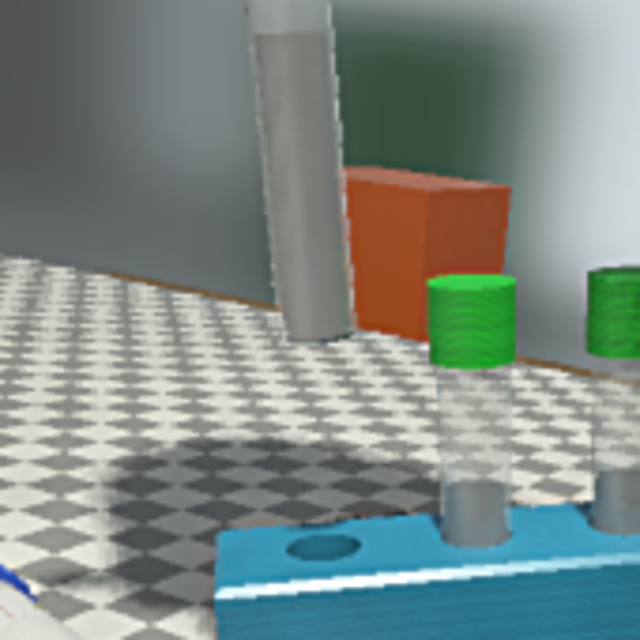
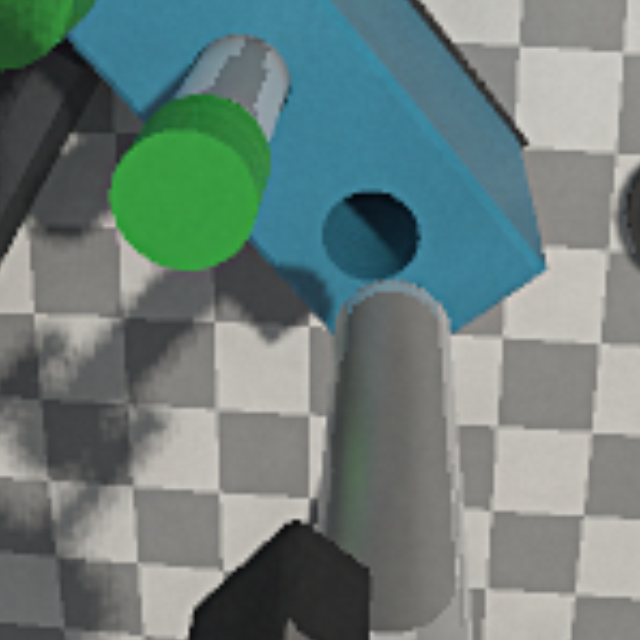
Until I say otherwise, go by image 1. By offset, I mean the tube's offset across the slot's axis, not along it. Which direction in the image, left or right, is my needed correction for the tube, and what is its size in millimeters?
Left, 1.8 mm

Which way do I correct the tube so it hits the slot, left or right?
left

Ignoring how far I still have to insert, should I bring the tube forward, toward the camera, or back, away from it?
I should bring it back.

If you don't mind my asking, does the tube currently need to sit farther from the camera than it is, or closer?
farther

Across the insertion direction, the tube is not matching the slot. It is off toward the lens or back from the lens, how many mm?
Toward the lens, 6.2 mm.
